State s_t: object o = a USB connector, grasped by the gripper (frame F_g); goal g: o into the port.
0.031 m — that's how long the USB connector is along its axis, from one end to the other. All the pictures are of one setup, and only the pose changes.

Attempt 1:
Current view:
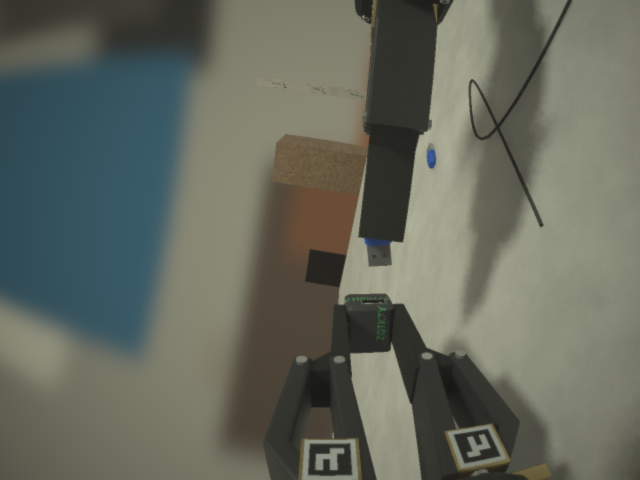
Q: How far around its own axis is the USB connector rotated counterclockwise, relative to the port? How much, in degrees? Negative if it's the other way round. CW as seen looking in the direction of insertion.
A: -13
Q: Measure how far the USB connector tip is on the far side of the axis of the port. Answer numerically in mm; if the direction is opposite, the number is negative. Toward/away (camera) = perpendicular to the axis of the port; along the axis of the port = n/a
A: -2

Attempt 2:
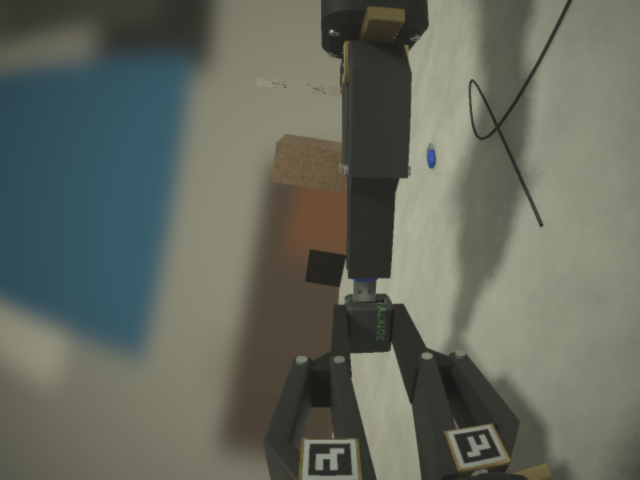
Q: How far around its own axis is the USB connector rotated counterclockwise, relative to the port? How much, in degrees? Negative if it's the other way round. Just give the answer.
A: -1
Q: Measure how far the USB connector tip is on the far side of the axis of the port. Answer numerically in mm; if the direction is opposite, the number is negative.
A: -1

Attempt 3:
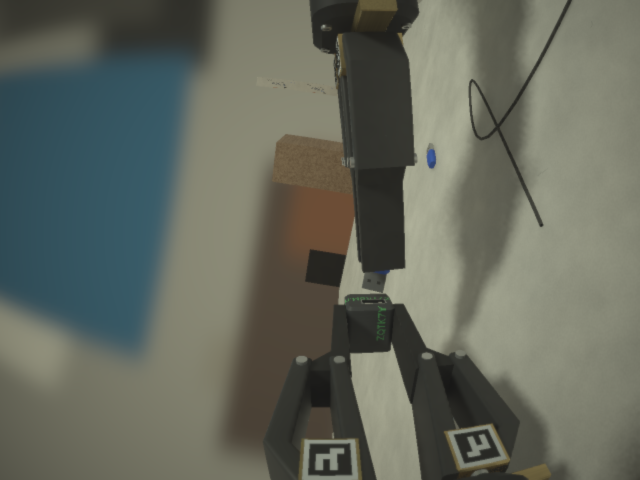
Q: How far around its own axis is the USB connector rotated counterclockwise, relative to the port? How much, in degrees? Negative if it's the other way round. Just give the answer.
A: -18
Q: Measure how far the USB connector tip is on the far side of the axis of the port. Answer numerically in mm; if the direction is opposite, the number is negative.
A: 4

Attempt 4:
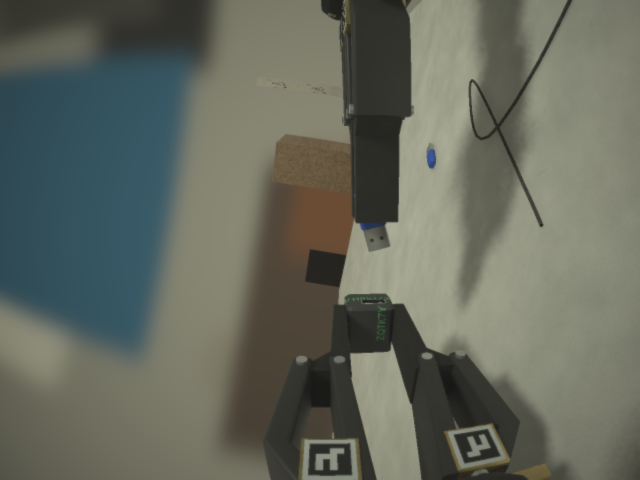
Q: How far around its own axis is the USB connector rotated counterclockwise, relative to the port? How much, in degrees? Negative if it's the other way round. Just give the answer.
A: -16
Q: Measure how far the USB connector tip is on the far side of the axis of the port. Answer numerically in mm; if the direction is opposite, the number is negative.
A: 5

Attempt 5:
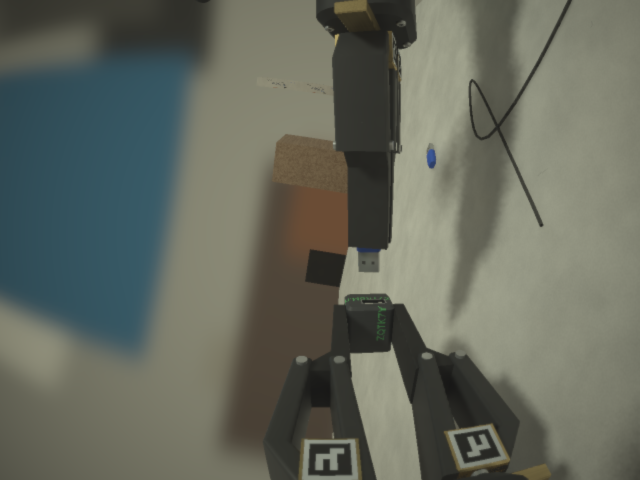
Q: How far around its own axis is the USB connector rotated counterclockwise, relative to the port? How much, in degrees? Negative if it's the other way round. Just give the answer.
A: -19
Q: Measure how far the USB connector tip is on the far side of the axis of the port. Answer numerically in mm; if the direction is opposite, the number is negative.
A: 15

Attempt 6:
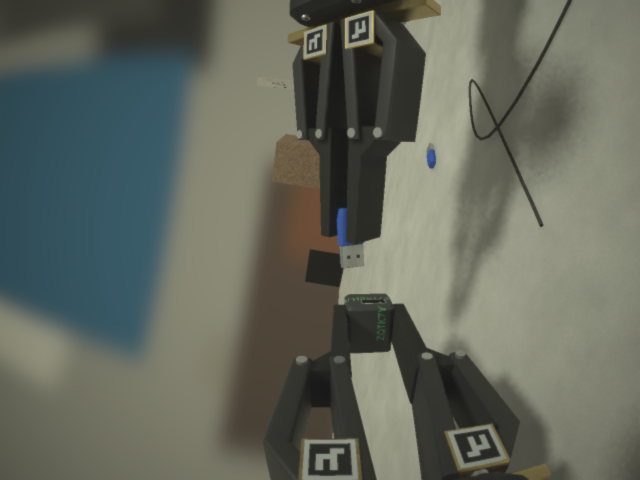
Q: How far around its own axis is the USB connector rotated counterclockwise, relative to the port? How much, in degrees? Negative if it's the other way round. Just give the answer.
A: 13
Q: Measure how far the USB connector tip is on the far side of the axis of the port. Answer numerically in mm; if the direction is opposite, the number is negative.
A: 4
